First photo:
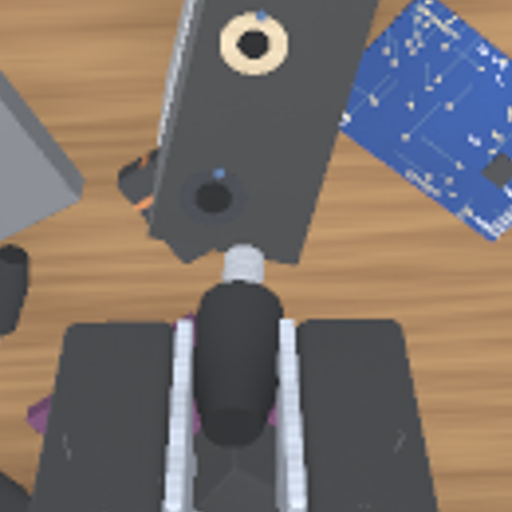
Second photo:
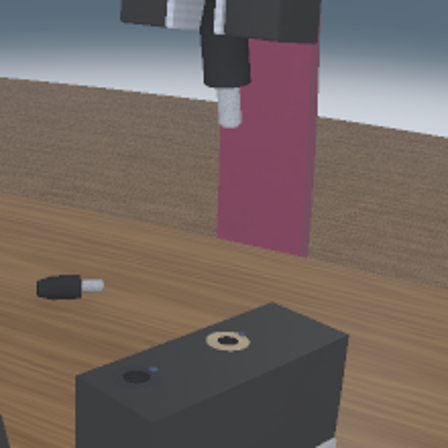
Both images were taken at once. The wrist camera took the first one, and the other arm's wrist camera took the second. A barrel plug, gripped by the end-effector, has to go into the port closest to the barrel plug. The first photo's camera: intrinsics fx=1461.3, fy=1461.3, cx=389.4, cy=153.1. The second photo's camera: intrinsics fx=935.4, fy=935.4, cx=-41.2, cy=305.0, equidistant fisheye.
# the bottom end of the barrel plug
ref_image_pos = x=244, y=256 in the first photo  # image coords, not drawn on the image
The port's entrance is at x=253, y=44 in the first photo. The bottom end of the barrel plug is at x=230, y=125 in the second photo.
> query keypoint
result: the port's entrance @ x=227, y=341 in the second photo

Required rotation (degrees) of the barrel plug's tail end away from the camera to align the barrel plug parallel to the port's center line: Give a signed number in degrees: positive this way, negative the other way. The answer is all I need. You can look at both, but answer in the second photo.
5

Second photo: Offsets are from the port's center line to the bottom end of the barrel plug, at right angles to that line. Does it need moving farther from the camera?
Yes.

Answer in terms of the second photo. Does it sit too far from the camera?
No.

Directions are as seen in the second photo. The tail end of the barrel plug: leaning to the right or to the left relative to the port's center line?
Left

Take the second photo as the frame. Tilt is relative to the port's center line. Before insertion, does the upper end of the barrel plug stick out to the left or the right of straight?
left
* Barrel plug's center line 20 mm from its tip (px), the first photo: x=237, y=359
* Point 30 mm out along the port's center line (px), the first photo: x=250, y=131
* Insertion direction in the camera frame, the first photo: [-0.06, -0.52, 0.85]
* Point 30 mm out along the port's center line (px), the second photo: x=234, y=234
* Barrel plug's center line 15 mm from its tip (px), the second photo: x=226, y=66
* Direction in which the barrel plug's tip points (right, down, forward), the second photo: [0.16, 0.88, 0.45]
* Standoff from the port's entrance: 59 mm
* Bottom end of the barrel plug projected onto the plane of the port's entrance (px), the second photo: x=220, y=344
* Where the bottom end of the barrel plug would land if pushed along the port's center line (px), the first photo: x=251, y=60
